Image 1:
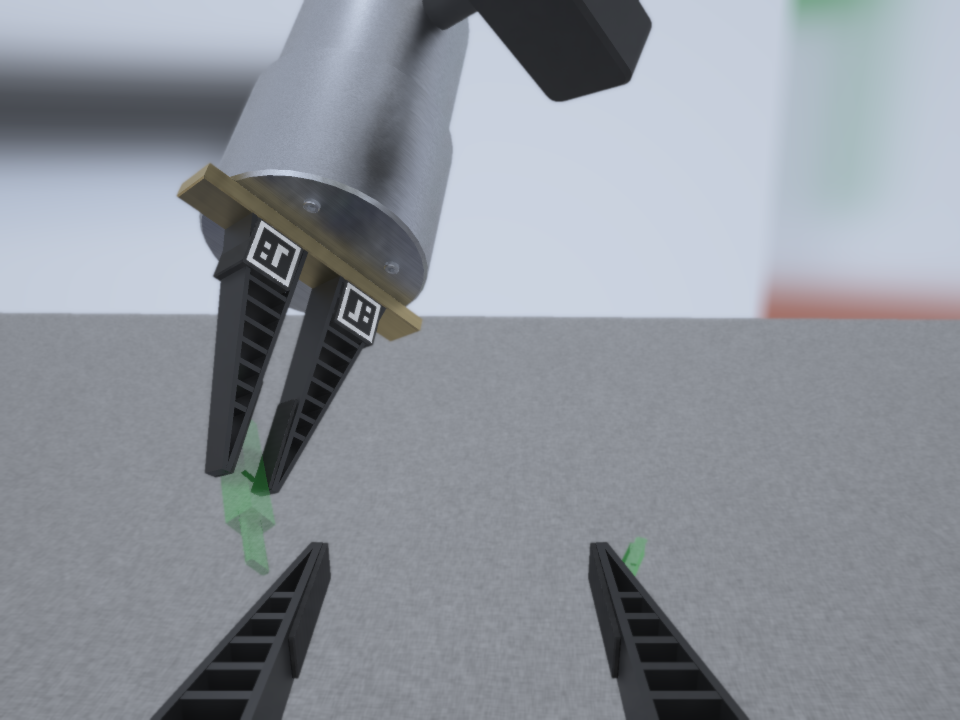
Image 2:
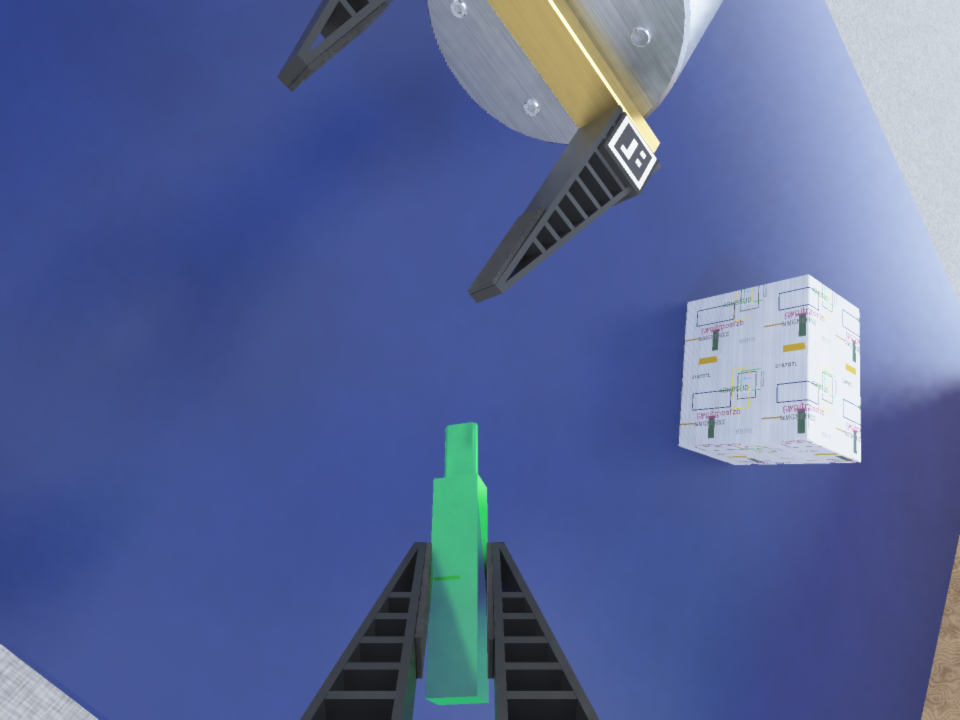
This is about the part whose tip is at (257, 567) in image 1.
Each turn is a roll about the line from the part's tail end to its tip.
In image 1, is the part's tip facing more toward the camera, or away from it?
toward

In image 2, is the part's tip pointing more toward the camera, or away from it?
away

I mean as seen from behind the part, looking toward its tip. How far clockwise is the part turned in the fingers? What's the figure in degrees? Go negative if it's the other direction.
-15.6

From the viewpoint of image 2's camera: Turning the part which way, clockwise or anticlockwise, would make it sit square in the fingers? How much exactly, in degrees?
clockwise, 15.6°

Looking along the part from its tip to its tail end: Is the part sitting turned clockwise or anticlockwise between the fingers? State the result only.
clockwise
